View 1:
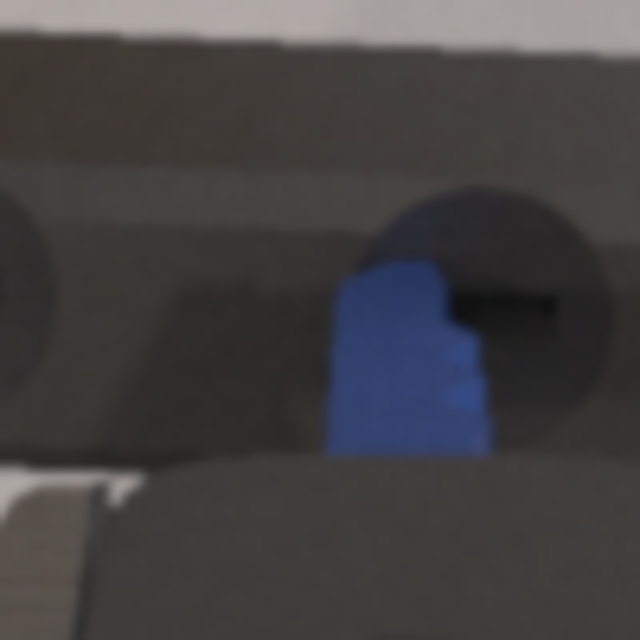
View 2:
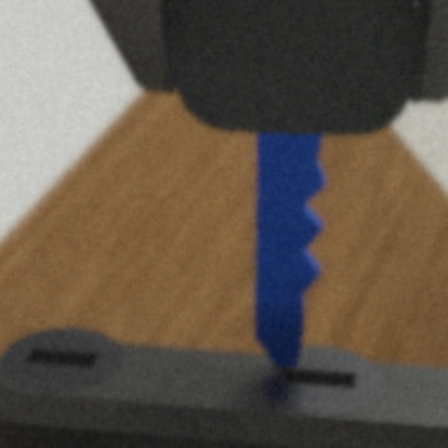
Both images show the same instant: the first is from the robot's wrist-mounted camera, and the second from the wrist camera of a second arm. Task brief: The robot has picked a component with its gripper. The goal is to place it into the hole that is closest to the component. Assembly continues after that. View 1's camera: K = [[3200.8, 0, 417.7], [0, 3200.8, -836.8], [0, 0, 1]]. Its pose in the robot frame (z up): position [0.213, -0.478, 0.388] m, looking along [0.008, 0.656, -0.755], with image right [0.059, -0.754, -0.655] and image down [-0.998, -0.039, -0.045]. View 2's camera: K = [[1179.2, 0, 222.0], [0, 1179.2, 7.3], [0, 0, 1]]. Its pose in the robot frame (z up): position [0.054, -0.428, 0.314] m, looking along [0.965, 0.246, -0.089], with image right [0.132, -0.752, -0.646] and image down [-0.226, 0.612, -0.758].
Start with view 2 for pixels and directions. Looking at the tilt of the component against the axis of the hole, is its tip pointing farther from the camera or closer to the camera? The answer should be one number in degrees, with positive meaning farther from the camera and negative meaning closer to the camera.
0
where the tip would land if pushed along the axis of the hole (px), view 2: (287, 367)
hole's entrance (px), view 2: (320, 378)
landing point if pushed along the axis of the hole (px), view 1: (410, 283)
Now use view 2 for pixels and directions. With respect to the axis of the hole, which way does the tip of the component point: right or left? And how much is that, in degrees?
right, 1°
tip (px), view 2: (287, 360)
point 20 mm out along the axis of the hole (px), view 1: (496, 491)
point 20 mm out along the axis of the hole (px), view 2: (327, 190)
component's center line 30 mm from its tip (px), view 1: (410, 555)
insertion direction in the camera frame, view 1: [-0.01, 0.01, 1.00]
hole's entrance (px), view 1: (480, 319)
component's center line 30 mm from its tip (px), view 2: (293, 75)
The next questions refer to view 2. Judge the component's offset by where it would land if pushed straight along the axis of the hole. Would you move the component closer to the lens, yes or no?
Yes
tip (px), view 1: (410, 288)
